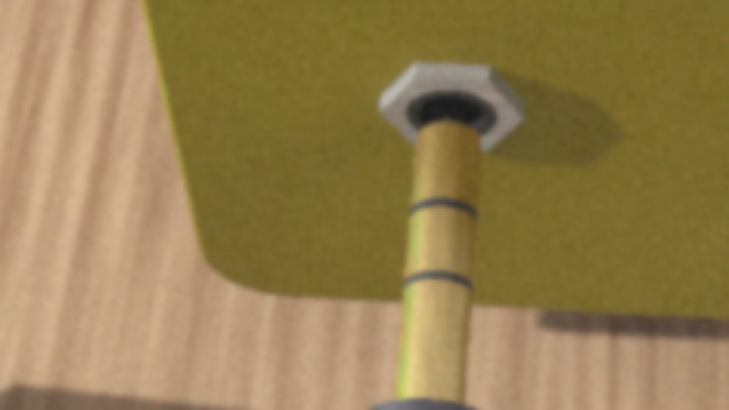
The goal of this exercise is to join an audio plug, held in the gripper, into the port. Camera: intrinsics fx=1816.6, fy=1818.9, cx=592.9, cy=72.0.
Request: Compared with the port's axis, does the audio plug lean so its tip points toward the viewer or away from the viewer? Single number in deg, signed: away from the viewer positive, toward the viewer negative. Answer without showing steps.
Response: -2
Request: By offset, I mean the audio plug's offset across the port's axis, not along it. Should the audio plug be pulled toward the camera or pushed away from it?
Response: pushed
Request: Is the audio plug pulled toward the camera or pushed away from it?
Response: pulled
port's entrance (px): [451, 115]
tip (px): [450, 131]
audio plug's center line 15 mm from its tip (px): [439, 270]
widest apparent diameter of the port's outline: 69 px
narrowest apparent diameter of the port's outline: 38 px
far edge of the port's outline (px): [450, 134]
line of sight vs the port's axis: 57°
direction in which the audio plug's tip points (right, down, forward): [0.02, -0.84, 0.54]
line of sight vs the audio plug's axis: 60°
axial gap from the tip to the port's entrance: 4.3 mm
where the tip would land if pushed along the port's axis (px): [452, 95]
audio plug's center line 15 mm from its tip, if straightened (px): [439, 267]
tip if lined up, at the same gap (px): [448, 152]
